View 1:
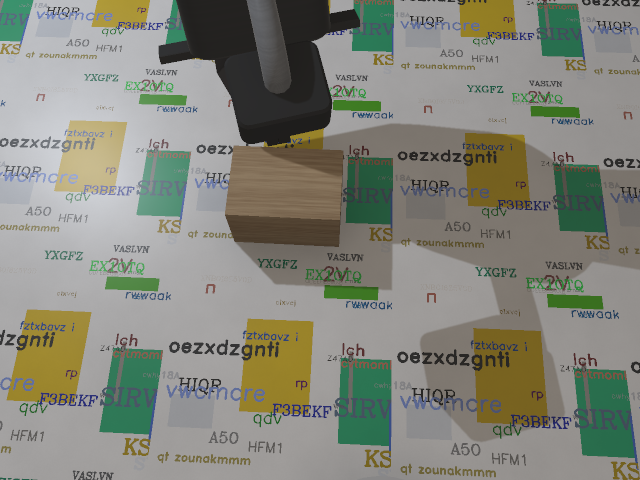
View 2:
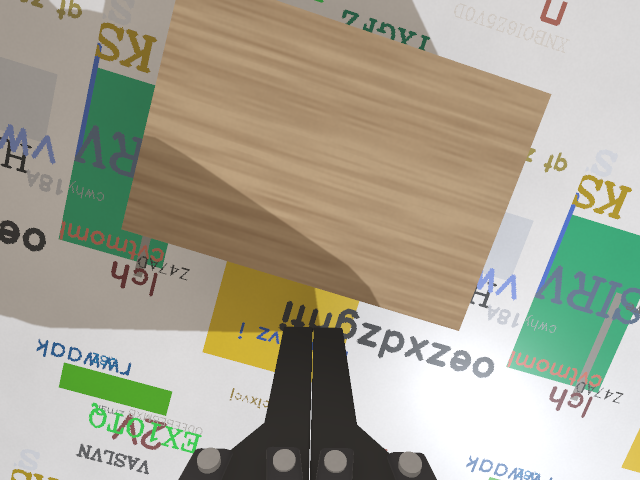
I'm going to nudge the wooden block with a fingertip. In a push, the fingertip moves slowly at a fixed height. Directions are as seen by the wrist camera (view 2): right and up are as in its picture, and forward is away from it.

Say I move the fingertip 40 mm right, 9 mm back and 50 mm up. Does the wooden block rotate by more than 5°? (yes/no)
yes
